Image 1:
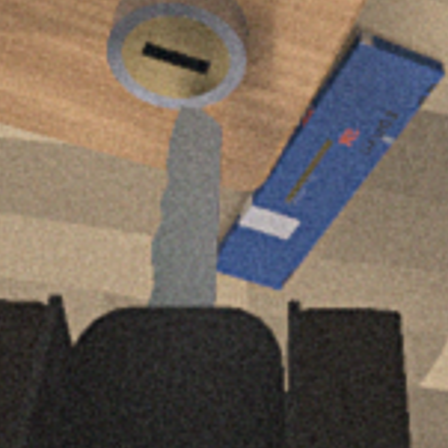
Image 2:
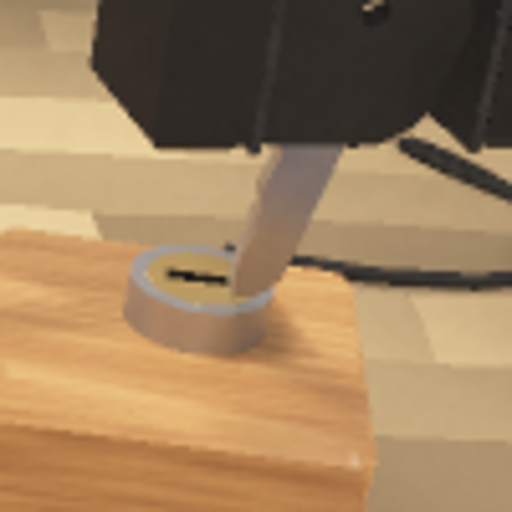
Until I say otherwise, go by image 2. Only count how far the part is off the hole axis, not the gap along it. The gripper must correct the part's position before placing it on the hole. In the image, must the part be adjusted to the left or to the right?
To the left
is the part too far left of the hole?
no
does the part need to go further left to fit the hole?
yes
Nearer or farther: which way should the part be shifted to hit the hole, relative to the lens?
Farther
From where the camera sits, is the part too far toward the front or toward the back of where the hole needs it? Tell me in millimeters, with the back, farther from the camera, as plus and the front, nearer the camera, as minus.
-6 mm
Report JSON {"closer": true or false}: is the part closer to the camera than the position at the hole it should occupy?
{"closer": true}
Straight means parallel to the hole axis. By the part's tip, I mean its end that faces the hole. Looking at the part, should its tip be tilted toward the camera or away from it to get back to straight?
toward
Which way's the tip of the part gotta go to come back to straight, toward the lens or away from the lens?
Toward
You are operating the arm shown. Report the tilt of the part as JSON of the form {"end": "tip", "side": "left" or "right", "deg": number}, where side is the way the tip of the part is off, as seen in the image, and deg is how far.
{"end": "tip", "side": "left", "deg": 10}
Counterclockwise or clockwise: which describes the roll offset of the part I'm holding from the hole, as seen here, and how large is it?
Counterclockwise, 21°.
